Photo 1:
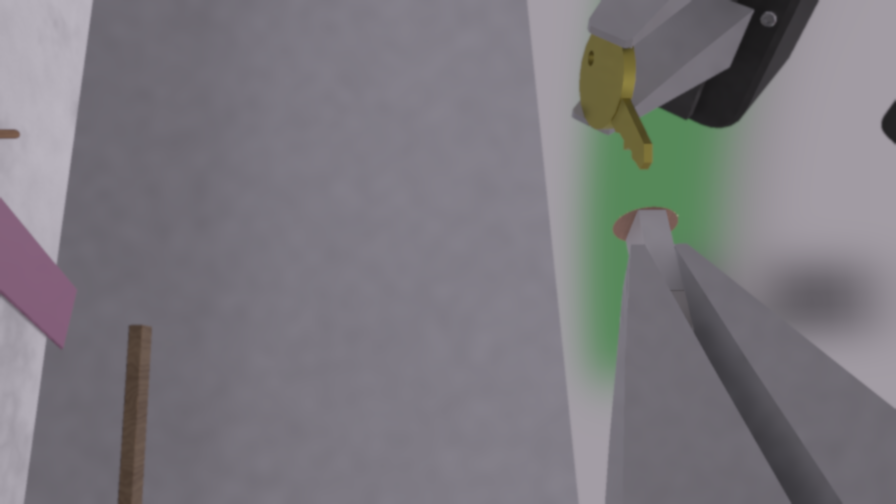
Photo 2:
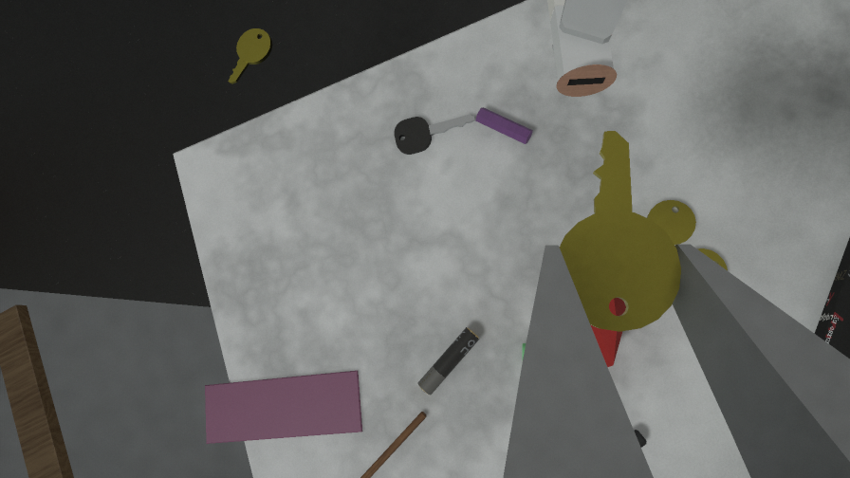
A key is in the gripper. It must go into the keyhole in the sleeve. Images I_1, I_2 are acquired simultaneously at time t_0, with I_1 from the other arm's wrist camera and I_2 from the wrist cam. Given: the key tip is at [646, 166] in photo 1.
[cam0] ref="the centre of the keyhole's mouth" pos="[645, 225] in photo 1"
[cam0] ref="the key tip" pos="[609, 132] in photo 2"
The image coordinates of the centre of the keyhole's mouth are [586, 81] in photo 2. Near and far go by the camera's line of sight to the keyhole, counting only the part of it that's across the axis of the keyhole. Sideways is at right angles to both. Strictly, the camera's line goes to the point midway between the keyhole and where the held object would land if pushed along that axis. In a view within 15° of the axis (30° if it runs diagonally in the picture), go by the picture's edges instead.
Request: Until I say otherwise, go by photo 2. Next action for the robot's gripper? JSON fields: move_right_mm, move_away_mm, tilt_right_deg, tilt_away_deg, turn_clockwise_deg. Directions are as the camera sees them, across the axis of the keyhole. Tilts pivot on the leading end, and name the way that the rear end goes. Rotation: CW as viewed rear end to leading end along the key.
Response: {"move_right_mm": -3.3, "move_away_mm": 1.0, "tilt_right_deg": 6, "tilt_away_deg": -7, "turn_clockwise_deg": 9}
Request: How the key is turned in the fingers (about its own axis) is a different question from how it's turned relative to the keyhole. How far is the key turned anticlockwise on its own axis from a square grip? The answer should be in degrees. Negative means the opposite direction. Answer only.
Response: 9
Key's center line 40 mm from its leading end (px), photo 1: [595, 55]
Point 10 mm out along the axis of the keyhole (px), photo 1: [637, 189]
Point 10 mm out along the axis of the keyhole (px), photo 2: [591, 119]
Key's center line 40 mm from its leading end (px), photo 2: [617, 311]
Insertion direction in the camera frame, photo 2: [-0.05, -0.96, 0.28]
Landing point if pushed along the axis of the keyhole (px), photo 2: [600, 75]
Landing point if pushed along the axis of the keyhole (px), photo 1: [657, 218]
